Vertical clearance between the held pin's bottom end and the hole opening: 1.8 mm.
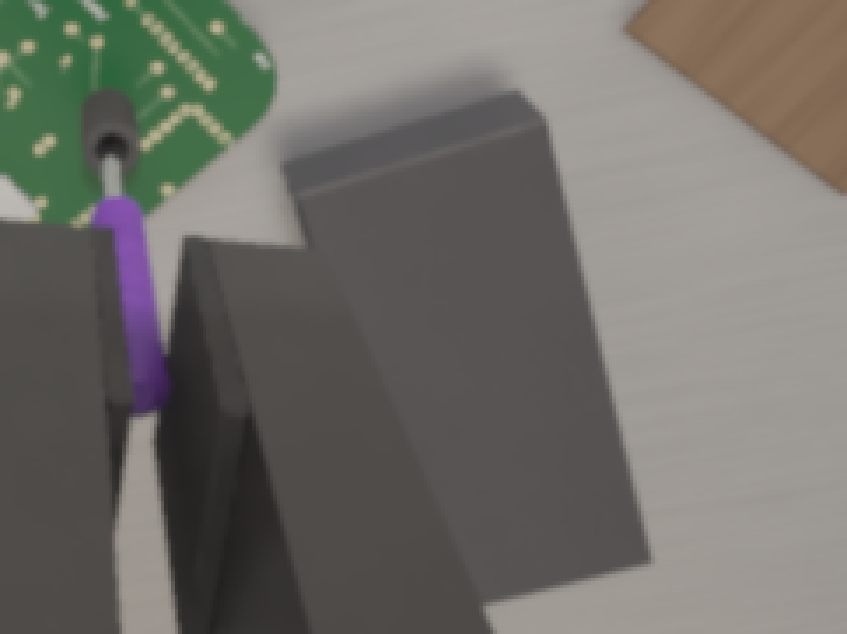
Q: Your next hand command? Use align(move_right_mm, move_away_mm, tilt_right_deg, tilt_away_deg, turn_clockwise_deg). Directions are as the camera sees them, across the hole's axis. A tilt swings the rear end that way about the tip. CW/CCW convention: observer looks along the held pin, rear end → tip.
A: align(0.4, -0.3, 0, 0, 0)
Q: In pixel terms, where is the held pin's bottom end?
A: [109, 156]
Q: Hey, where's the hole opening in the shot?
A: [111, 150]
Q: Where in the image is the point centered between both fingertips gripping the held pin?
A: [134, 336]
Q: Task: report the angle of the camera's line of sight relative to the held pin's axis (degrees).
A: 19 degrees
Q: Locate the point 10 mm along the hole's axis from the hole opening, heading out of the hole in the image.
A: [114, 174]
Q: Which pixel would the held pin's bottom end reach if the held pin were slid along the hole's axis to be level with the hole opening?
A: [109, 152]
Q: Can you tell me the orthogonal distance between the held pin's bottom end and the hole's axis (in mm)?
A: 0.5 mm
